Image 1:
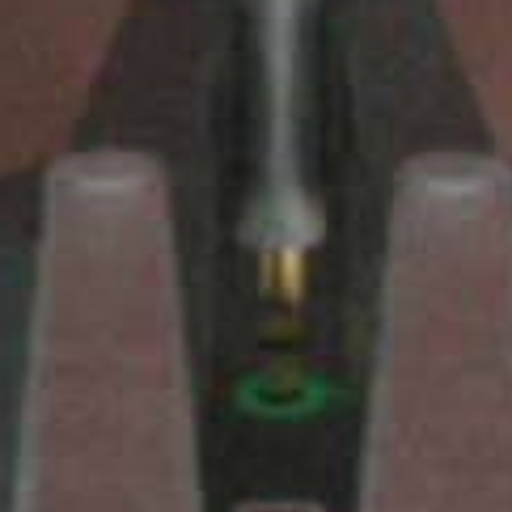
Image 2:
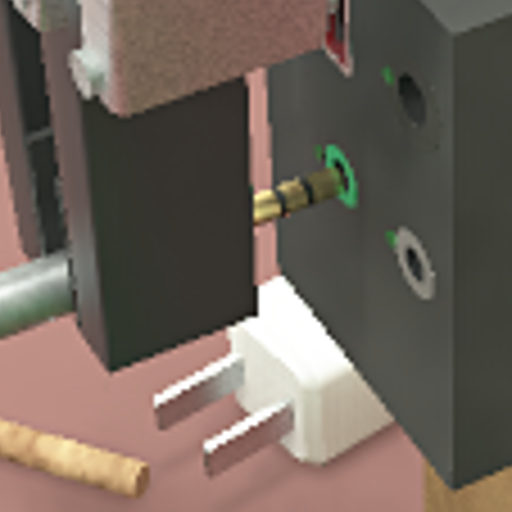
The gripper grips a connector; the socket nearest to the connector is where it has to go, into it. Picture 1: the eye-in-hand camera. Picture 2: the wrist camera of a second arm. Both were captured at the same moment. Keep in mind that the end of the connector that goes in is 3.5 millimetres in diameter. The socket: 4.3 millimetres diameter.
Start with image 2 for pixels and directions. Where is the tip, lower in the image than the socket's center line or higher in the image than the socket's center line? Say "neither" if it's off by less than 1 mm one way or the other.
neither

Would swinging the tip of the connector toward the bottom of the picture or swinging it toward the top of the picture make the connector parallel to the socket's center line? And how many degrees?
0°

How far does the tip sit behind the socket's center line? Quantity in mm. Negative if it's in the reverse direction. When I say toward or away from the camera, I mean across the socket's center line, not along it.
0.3
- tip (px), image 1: (280, 389)
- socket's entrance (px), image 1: (280, 393)
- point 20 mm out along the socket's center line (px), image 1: (281, 166)
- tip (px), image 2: (340, 179)
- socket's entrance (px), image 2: (341, 176)
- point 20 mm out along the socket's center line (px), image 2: (186, 234)
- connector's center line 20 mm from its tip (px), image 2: (185, 237)
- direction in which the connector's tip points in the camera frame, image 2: [0.85, -0.37, 0.37]
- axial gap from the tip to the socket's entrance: 0.1 mm
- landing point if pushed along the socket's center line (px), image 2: (341, 178)
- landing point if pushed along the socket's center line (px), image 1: (280, 391)
